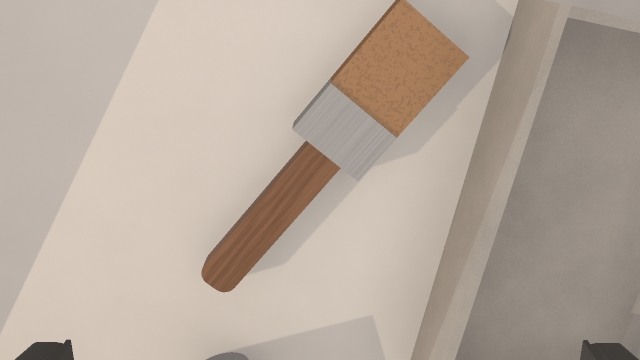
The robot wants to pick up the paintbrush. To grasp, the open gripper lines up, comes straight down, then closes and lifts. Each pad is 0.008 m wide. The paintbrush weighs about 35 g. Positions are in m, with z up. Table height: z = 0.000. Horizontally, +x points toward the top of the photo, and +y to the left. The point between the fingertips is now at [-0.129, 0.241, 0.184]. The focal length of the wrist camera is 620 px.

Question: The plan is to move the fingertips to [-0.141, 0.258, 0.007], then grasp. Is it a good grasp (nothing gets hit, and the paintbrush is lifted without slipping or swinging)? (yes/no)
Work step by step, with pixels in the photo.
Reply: Open fingertips: [192, 142] and [383, 142]
Their height above the table: 0.007 m
Way in: a finger hits the paintbrush at [386, 150].
Answer: no

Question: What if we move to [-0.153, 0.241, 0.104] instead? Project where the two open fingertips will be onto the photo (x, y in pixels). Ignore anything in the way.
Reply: [185, 266] and [466, 266]

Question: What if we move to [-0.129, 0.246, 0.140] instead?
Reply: [122, 246] and [483, 246]
